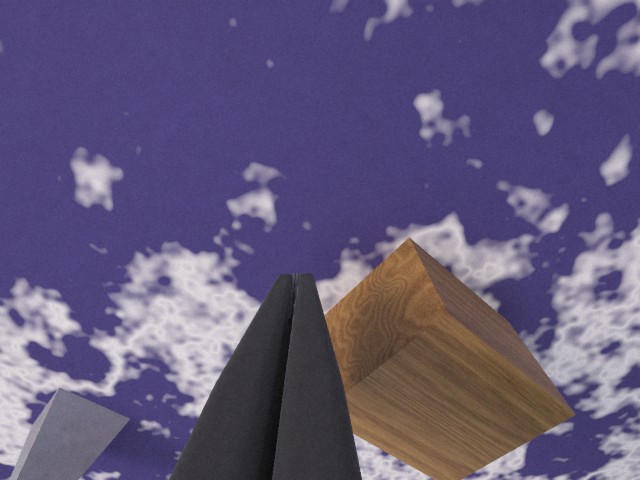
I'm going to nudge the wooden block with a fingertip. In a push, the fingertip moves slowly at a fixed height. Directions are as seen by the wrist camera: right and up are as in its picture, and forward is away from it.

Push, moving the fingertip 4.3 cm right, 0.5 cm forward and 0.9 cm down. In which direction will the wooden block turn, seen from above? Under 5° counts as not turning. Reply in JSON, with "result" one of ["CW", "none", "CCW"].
{"result": "CW"}
